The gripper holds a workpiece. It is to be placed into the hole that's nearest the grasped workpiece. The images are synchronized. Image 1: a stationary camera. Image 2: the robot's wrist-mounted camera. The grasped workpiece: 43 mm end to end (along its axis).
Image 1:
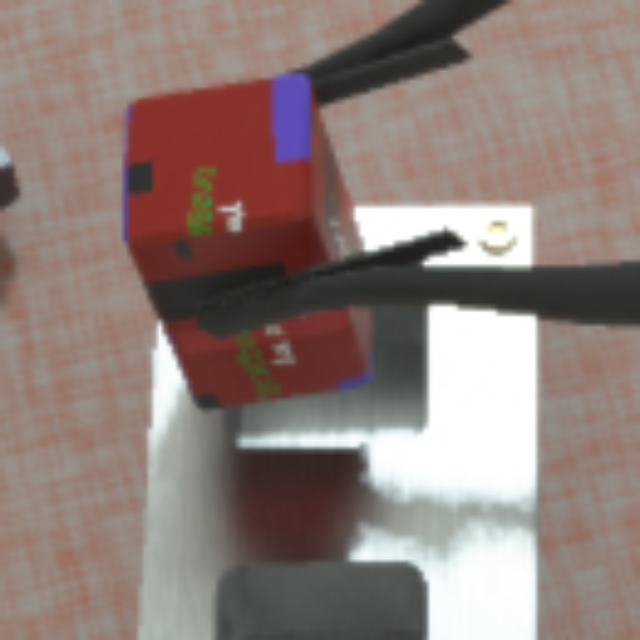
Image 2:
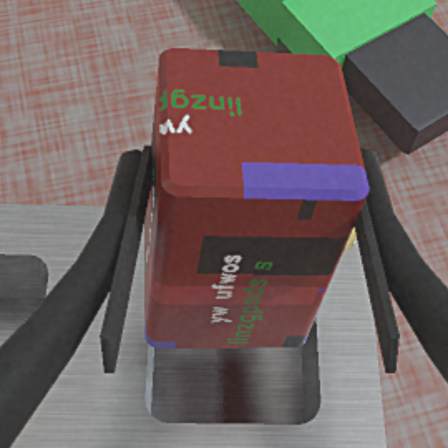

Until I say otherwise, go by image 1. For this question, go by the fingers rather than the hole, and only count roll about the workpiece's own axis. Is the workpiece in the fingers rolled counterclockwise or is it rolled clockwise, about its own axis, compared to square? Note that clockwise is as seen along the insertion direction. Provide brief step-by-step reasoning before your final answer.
Across its tip, its midline runs from (201, 341) to (365, 315)
Square in the fingers, that would run from (201, 336) to (365, 321)
So it's rolled about 5° counterclockwise
=> Counterclockwise
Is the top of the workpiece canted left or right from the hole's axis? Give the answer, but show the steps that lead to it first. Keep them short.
Tip at (283, 328)
30 mm back along its center line: (236, 208)
If it were straight, that would be at (266, 220)
The difference has a component of 28.3 px left
At about 6.97 px/mm, that's 28.3 / 6.97 = 4.1 mm
Its top leans asin(4.1 / 30) = 8° that way, so its tip points right
=> Left
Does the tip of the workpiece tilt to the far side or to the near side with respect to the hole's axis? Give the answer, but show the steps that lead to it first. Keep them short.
If it were straight, the workpiece would be seen about 32° from end-on
It's seen about 38° from end-on
Its top leans 38 - 32 = 6° to the far side, so its tip points to the near side
=> Near side
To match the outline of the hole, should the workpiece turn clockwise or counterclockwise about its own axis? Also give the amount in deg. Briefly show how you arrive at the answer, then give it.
Across its tip, its midline runs from (201, 341) to (365, 315)
Matched to the hole, that would run from (201, 337) to (365, 319)
So it's rolled about 3° counterclockwise
=> Clockwise, 3°
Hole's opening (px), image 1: (328, 355)
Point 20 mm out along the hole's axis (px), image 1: (319, 287)
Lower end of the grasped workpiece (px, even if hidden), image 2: (221, 279)
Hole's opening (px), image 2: (233, 336)
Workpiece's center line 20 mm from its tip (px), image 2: (237, 212)
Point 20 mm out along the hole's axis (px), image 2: (239, 296)
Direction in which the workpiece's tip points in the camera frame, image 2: [-0.13, 0.66, 0.74]
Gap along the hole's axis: 12.8 mm
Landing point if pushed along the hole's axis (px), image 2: (219, 305)
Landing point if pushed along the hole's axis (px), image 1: (289, 372)
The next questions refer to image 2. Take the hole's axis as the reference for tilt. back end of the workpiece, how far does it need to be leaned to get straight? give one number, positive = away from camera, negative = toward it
-9°
